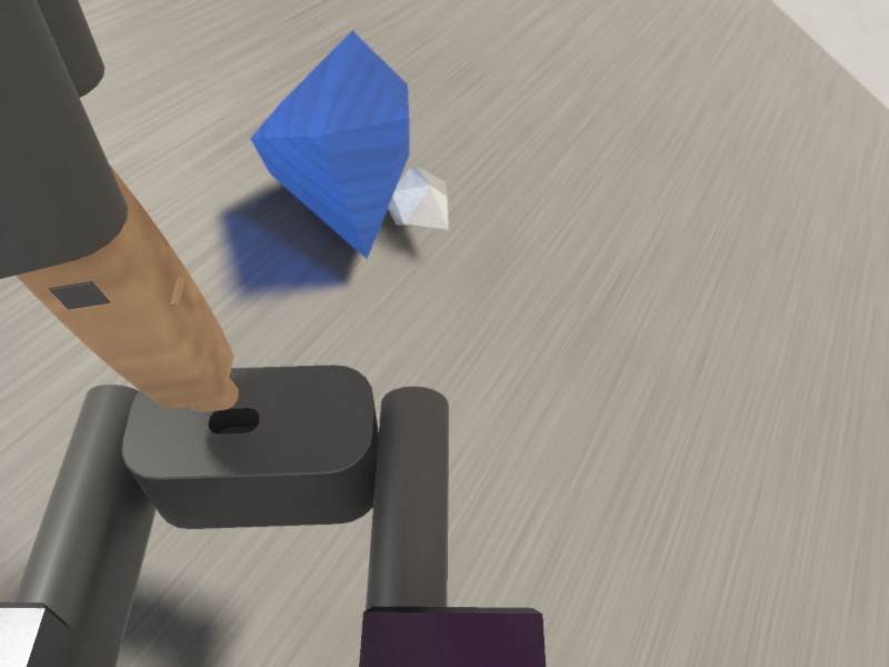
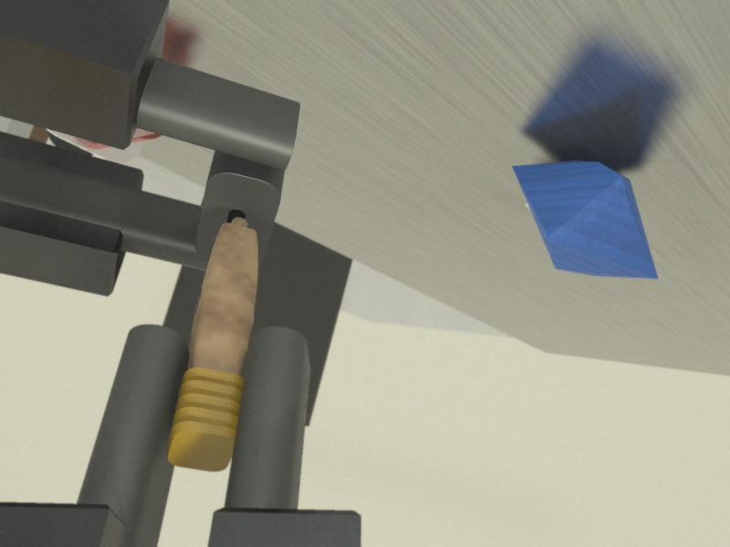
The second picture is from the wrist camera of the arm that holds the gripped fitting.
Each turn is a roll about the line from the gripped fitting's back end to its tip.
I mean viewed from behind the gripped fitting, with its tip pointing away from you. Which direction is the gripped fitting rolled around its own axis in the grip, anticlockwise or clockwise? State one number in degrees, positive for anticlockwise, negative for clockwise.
-20

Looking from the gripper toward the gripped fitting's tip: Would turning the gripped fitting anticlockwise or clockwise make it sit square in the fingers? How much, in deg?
anticlockwise, 20°
